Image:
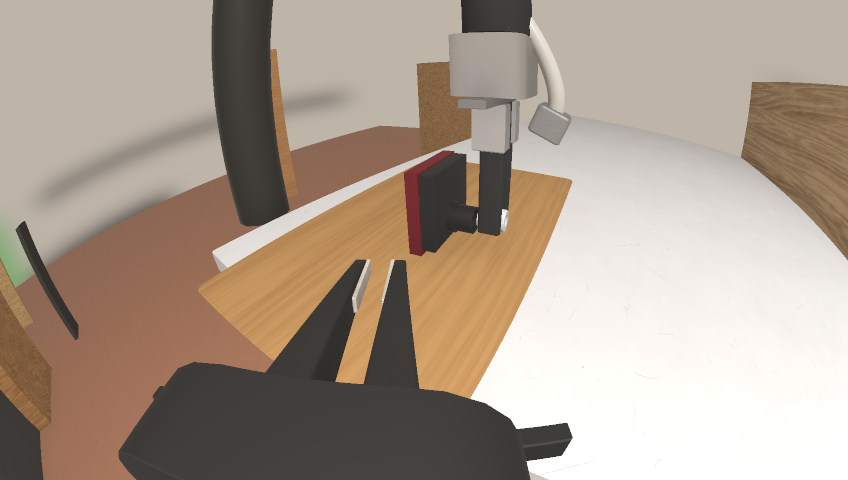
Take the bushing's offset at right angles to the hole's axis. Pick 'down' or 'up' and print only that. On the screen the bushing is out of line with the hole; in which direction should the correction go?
down
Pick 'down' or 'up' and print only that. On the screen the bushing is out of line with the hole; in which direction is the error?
up
